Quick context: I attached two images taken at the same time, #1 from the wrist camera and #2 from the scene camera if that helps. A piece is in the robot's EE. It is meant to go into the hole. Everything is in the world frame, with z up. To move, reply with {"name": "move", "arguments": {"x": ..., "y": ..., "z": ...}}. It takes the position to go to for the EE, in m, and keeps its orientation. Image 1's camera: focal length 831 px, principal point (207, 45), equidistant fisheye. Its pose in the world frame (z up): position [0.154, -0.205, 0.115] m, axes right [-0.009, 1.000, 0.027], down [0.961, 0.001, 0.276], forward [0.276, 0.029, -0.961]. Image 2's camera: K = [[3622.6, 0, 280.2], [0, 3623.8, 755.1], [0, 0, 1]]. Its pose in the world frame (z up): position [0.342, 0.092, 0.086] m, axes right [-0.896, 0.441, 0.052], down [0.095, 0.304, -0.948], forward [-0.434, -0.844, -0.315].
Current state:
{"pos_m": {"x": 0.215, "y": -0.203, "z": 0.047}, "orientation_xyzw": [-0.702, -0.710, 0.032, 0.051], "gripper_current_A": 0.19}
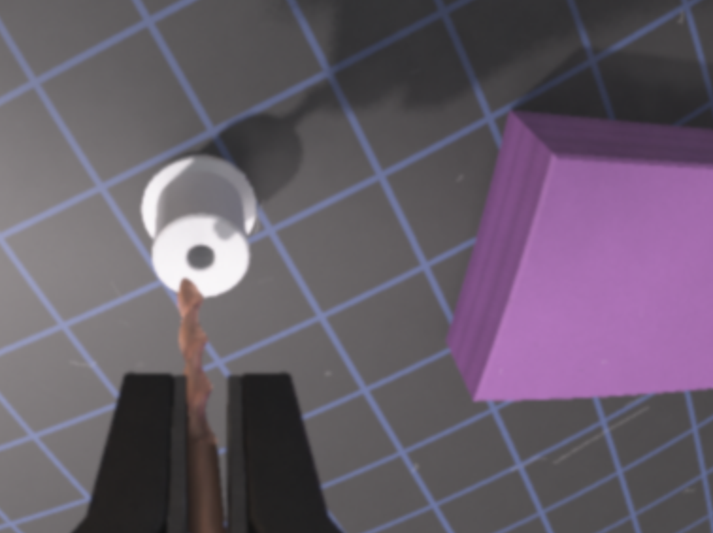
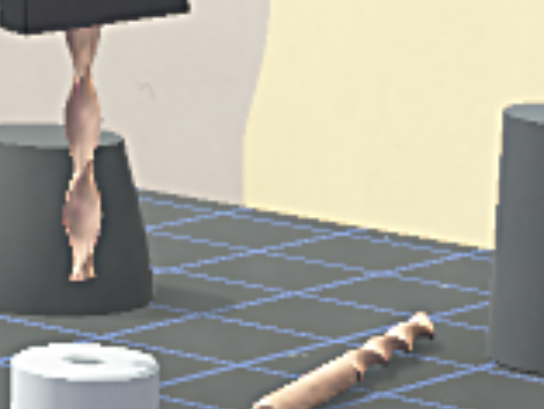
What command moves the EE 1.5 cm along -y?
{"name": "move", "arguments": {"x": 0.215, "y": -0.218, "z": 0.047}}
